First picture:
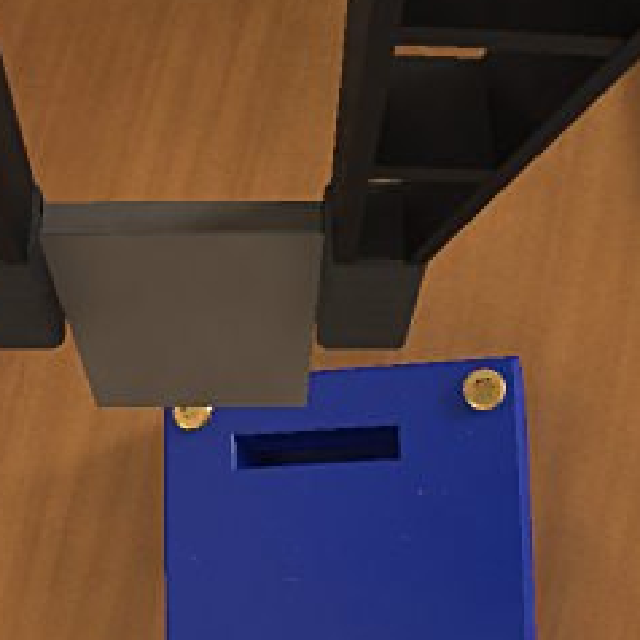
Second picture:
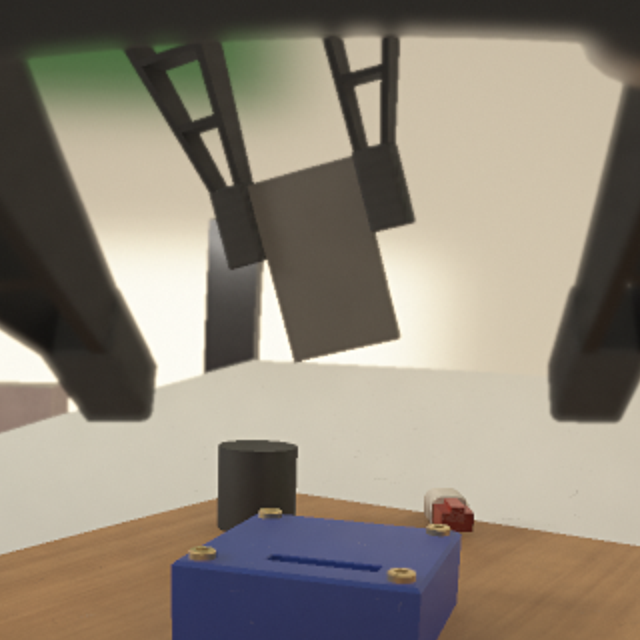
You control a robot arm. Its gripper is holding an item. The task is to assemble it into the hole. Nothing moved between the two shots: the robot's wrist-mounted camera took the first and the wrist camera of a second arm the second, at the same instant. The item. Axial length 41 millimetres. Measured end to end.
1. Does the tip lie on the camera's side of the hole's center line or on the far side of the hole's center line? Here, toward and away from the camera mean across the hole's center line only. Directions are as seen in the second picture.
far side

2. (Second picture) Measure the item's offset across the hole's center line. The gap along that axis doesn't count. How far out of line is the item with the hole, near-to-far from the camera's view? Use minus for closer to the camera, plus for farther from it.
+1.4 mm

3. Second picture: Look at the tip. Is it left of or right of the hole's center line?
right

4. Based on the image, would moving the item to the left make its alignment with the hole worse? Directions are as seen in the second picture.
No

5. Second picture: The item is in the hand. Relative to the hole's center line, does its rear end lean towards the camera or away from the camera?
towards

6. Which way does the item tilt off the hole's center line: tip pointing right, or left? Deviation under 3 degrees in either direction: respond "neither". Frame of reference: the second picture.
right

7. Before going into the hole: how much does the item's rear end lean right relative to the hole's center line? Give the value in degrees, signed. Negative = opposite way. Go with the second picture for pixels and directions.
-17
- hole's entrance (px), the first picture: (314, 446)
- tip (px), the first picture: (201, 393)
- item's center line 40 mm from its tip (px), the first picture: (181, 222)
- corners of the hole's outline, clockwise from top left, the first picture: (233, 435), (397, 424), (398, 458), (234, 467)
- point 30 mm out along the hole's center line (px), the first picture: (265, 405)
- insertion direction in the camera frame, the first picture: [0.26, 0.15, 0.95]
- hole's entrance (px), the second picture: (323, 562)
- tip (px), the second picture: (347, 350)
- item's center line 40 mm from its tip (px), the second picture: (302, 175)
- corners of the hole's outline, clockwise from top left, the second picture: (265, 559), (272, 554), (381, 565), (376, 571)
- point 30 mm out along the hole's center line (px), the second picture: (328, 431)
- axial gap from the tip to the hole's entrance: 4.82 cm
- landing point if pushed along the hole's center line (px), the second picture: (338, 561)
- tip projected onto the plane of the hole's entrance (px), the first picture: (297, 461)

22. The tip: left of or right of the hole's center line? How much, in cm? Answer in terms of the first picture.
left, 0.29 cm
